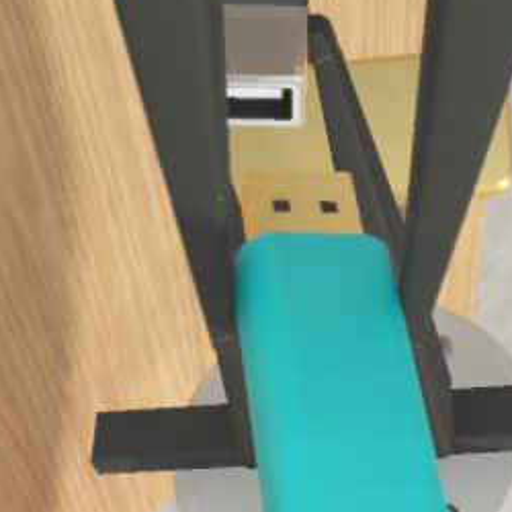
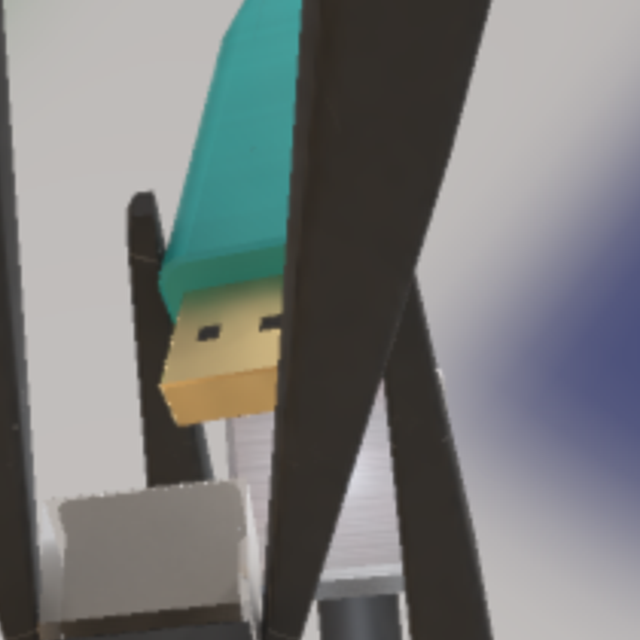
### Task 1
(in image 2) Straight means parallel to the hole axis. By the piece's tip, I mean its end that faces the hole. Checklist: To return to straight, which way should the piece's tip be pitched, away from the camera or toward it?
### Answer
The tip should be pitched 2° toward the camera.
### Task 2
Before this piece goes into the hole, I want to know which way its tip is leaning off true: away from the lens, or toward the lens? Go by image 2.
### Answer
Away from the lens
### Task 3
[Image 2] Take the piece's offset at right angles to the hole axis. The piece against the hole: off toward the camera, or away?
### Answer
toward the camera
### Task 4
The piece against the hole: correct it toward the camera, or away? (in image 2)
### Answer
away
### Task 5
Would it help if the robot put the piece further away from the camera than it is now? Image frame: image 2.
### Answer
Yes
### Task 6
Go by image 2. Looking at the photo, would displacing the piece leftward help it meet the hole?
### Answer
Yes
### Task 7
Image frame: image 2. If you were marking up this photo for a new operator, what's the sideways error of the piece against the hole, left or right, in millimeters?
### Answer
Right, 6.6 mm
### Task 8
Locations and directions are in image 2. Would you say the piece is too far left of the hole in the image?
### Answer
No
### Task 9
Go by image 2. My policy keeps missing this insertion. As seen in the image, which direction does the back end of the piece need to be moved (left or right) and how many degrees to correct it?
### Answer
Left, 9 degrees
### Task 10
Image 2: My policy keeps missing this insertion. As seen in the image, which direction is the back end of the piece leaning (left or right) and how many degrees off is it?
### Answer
Right, 9 degrees
